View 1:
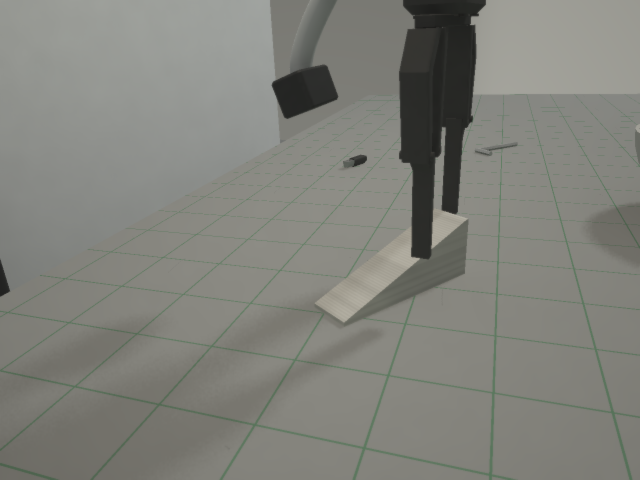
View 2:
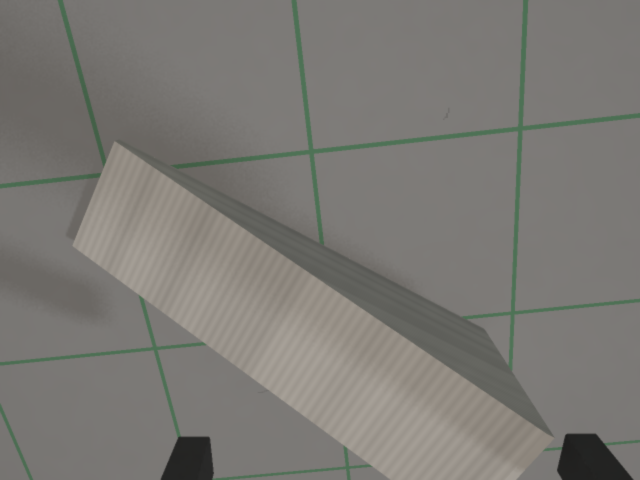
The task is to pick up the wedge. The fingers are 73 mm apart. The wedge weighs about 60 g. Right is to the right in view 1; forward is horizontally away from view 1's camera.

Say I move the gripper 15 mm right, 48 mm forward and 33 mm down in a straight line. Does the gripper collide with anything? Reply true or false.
true
